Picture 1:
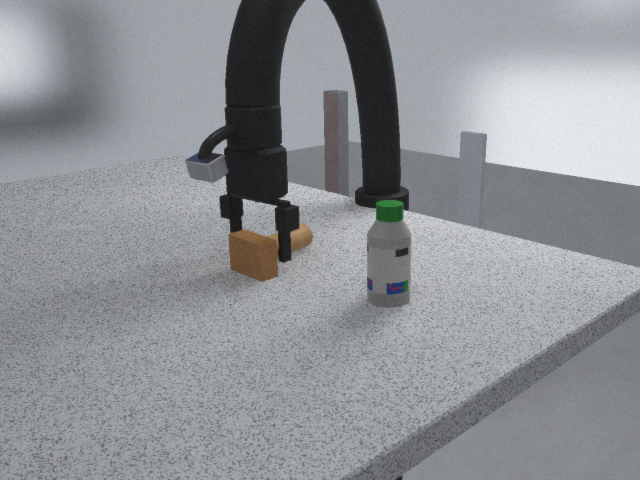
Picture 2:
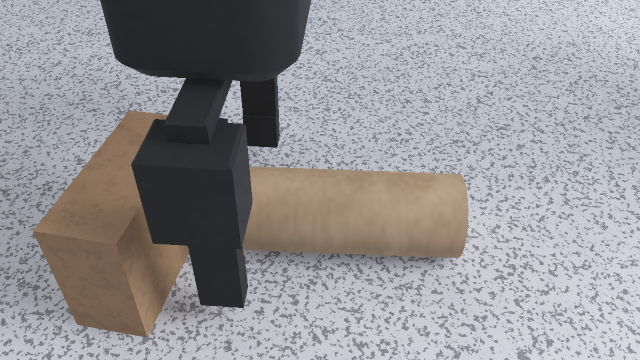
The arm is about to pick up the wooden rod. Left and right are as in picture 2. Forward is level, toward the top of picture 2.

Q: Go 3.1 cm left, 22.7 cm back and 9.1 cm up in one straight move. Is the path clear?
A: No.
